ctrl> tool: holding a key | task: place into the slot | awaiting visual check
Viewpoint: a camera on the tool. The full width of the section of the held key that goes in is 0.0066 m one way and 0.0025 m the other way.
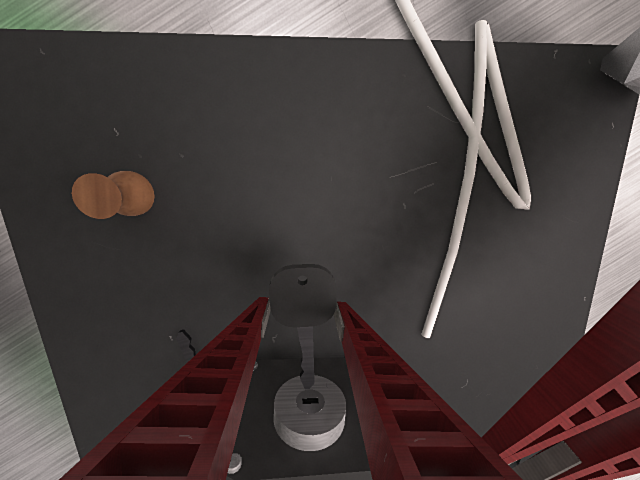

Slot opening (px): (310, 400)
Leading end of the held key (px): (307, 386)
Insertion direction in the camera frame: [-0.07, 0.97, 0.22]
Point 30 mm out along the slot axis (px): (314, 339)
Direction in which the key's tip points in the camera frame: [0.02, 0.95, 0.30]
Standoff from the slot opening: 4.3 mm
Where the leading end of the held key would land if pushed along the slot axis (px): (306, 395)
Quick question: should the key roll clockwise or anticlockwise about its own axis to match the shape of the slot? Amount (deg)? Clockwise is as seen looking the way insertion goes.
Anticlockwise, 3 degrees
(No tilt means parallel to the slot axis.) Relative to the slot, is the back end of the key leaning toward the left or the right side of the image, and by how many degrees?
Toward the left side, 5 degrees
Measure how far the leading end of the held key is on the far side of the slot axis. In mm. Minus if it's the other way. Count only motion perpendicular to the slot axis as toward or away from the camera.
3.0
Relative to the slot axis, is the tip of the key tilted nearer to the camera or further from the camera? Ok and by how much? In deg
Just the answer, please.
Further, 5 degrees
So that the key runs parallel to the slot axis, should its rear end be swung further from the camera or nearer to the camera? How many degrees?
Further, 5 degrees
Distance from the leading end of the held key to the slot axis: 3.5 mm
